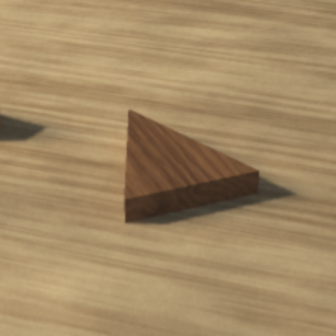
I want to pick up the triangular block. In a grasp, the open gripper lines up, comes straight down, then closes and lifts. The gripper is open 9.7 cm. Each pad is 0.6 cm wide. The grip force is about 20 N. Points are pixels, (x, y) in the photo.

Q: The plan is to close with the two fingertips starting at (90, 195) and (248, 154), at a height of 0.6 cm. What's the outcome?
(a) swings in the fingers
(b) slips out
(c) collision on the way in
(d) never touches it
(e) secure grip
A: e
